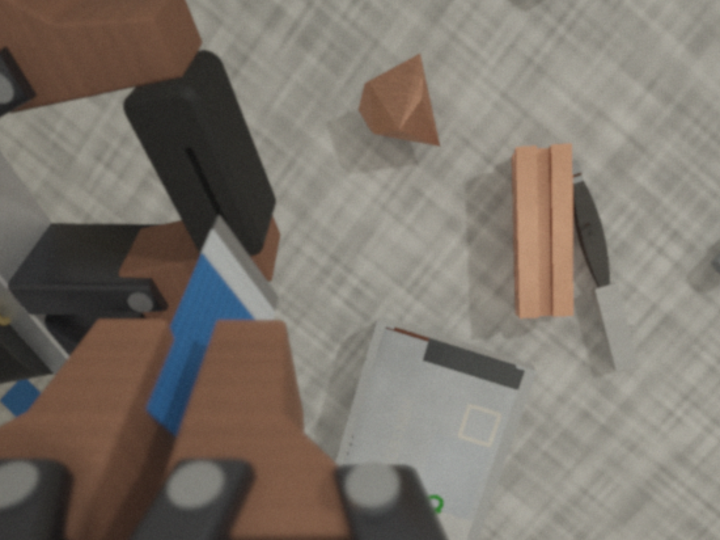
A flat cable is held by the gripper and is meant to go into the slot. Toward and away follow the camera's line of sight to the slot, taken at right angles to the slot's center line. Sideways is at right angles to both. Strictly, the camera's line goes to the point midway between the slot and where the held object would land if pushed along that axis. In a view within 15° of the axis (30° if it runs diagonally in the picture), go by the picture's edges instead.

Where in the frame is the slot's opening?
(211, 199)
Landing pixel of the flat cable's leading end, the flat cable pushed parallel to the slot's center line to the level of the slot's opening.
(261, 221)
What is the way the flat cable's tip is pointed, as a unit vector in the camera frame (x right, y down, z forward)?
[-0.02, -0.72, 0.69]
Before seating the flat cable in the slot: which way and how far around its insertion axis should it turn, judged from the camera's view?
clockwise 11°
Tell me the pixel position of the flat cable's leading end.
(249, 258)
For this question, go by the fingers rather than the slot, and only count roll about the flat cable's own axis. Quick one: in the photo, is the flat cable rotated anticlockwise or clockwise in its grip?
It's rotated anticlockwise in its grip.
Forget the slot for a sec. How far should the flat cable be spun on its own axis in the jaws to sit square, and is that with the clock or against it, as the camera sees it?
22 degrees with the clock
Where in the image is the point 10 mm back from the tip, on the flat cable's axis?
(237, 297)
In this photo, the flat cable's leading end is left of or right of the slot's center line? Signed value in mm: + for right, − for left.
+8.8
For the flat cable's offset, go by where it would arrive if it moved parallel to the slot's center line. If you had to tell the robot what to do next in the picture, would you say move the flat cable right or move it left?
I'd say move it left.
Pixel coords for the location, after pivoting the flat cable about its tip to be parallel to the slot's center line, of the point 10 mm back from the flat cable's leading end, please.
(237, 296)
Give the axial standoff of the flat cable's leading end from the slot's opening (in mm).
11.6
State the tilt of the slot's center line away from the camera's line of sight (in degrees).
33
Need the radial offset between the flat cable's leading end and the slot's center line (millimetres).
8.8
